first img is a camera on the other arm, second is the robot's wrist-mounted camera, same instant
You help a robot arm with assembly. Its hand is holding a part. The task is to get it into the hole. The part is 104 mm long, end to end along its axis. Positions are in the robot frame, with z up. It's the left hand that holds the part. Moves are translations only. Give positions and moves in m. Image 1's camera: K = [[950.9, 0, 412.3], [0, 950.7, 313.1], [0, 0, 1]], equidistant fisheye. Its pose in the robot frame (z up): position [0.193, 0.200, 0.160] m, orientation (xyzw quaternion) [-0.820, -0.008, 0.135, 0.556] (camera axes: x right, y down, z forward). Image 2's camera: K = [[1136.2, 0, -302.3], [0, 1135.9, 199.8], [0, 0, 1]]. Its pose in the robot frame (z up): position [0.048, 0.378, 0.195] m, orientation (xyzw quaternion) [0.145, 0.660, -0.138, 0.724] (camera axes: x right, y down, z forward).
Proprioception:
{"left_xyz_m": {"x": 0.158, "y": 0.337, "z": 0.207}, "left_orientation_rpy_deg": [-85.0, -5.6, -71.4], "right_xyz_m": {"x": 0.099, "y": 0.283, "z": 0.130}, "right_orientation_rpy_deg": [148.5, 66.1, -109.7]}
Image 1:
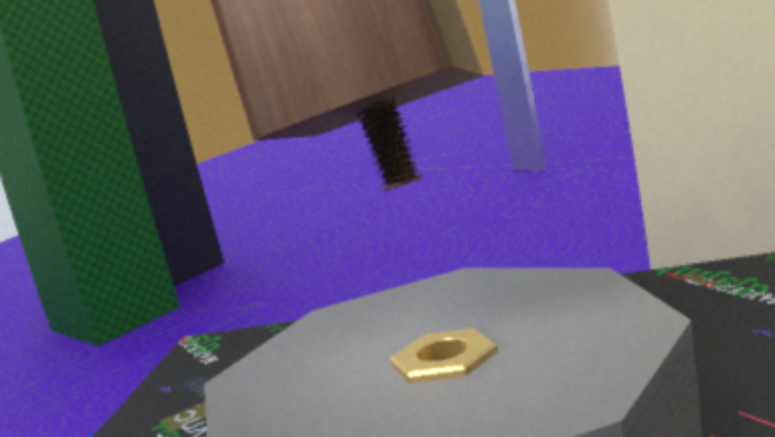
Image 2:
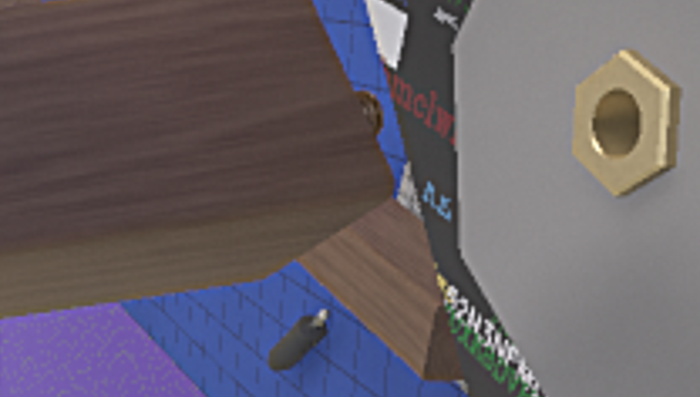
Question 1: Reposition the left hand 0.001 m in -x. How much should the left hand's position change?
{"x": -0.001, "y": 0.000, "z": 0.000}
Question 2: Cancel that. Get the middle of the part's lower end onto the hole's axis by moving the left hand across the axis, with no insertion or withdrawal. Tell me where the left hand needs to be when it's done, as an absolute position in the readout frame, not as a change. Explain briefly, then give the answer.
Now at {"x": 0.158, "y": 0.337, "z": 0.207}
Move by {"x": 0.000, "y": 0.002, "z": 0.000}
x: 0.158 + 0.000 = 0.158
y: 0.337 + 0.002 = 0.339
z: 0.207 + 0.000 = 0.207
Answer: {"x": 0.158, "y": 0.339, "z": 0.207}
